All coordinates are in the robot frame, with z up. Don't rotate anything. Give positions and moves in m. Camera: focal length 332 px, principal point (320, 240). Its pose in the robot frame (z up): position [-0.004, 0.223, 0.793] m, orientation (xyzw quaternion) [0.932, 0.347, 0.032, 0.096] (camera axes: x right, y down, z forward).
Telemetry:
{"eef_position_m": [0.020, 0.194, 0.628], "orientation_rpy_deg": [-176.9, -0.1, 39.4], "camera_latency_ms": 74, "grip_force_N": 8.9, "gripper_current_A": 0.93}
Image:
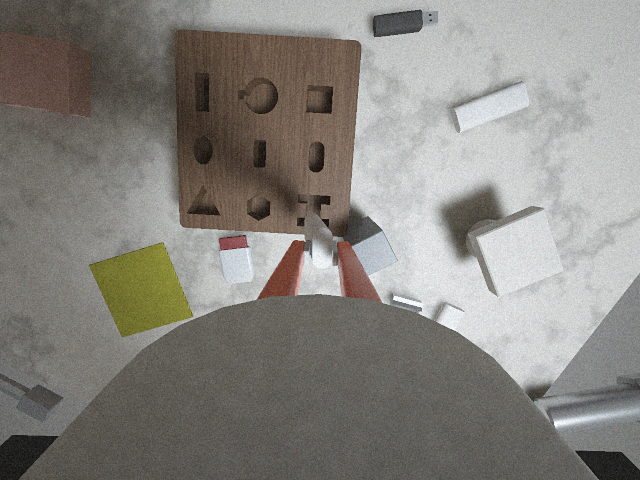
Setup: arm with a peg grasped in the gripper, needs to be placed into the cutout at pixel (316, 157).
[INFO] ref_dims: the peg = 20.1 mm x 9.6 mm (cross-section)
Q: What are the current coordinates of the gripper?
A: [0.020, 0.194, 0.628]
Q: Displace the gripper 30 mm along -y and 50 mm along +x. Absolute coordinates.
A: [0.070, 0.164, 0.628]
